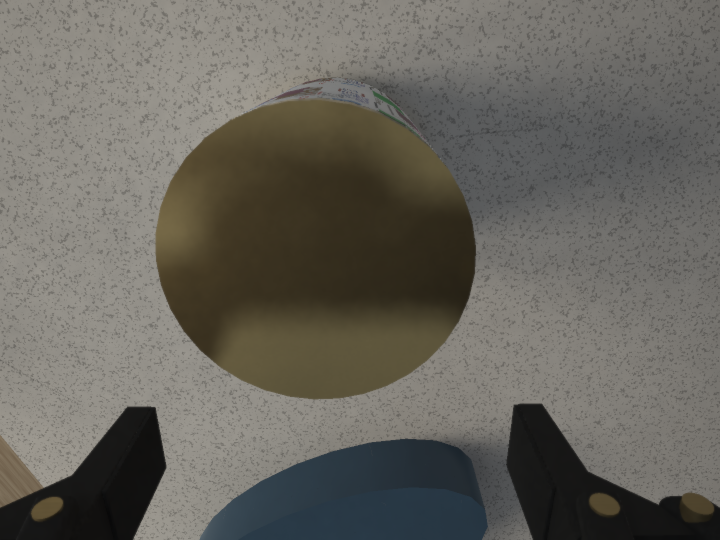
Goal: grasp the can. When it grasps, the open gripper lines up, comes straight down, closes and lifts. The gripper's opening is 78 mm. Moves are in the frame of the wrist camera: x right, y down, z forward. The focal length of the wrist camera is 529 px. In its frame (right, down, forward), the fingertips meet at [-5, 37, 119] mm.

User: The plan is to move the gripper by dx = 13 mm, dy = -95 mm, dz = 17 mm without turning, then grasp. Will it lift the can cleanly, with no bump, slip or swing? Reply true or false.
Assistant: false
